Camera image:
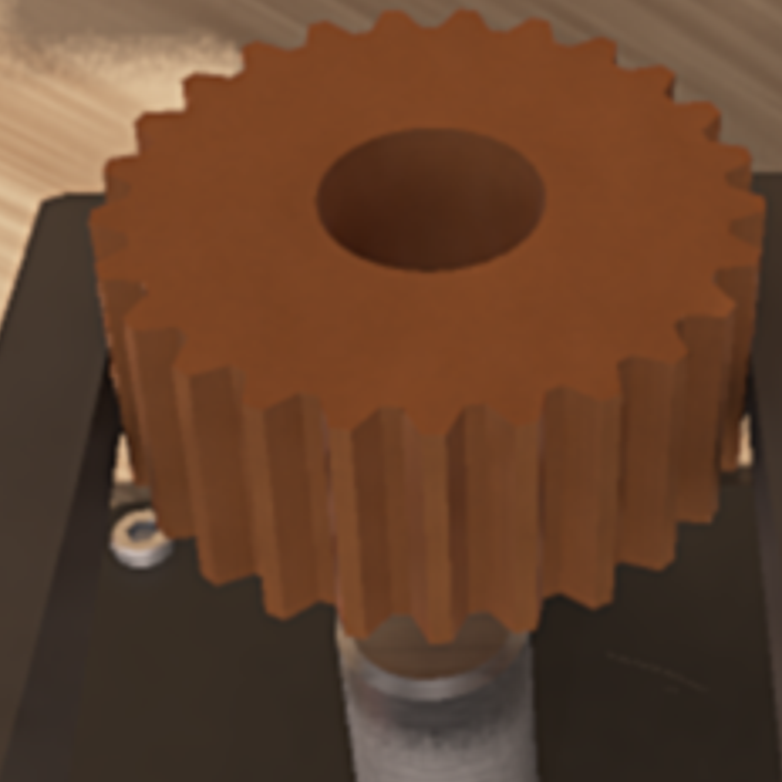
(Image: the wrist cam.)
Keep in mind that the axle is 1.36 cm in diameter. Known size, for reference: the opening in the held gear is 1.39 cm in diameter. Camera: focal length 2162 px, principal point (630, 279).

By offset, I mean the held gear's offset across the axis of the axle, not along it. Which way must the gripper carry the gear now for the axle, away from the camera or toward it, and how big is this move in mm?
Toward the camera, 1.4 mm.
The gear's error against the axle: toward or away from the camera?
Away
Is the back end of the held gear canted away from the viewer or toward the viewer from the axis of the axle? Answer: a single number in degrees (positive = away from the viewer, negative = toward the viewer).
-0.3
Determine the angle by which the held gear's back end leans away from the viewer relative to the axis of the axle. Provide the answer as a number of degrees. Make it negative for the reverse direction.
-0.3
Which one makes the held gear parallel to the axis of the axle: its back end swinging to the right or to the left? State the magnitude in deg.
2.2 deg left
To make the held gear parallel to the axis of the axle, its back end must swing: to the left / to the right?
left
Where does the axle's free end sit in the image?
(432, 614)
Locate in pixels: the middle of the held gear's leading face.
(438, 402)
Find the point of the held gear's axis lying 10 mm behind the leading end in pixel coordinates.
(434, 287)
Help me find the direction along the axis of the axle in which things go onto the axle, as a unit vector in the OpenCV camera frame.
[0.00, 0.75, 0.66]
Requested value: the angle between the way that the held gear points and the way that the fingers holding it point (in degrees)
89.9
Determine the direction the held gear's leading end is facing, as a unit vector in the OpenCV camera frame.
[-0.04, 0.75, 0.66]
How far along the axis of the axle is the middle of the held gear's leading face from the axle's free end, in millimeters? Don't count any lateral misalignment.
19.4 mm
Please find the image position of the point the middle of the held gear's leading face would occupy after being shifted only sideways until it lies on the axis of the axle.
(413, 419)
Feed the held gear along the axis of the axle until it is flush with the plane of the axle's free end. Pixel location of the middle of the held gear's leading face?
(454, 596)
